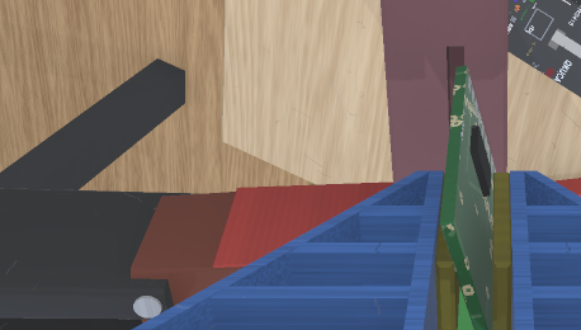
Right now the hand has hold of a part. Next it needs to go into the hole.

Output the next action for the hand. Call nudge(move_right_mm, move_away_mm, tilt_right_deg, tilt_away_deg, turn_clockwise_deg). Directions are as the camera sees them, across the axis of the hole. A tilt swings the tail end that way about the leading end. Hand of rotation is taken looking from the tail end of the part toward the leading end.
nudge(-3.6, 0.8, 1, 1, 13)

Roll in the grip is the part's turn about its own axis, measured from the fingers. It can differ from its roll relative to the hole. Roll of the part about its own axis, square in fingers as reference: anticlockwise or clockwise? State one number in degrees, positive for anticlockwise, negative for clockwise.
13

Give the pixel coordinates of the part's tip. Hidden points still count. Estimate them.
(479, 131)

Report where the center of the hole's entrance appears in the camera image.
(457, 114)

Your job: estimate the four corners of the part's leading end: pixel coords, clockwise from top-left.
(456, 66), (466, 64), (501, 191), (491, 193)

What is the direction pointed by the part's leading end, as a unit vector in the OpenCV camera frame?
[0.01, -0.48, 0.88]

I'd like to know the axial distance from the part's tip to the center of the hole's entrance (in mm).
6

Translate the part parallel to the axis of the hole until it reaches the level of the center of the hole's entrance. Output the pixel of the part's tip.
(480, 111)

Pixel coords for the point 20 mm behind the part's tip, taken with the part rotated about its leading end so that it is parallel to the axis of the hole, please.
(477, 215)
